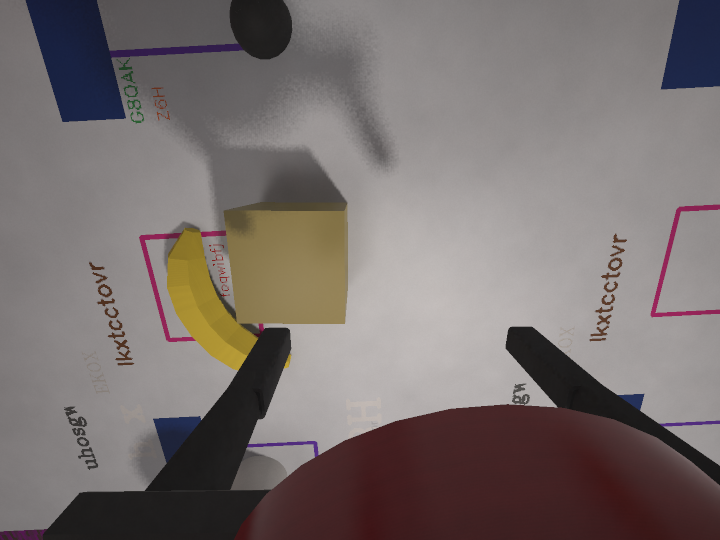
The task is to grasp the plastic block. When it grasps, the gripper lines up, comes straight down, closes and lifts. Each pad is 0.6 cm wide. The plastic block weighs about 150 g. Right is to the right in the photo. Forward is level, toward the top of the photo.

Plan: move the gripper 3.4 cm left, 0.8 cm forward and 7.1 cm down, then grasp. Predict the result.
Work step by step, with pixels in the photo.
Open fingertips: (253, 258) and (382, 258)
Their height above the table: 3.6 cm
Way in: a finger hits the plastic block at (231, 275).
Answer: A finger hits the plastic block on the way in.
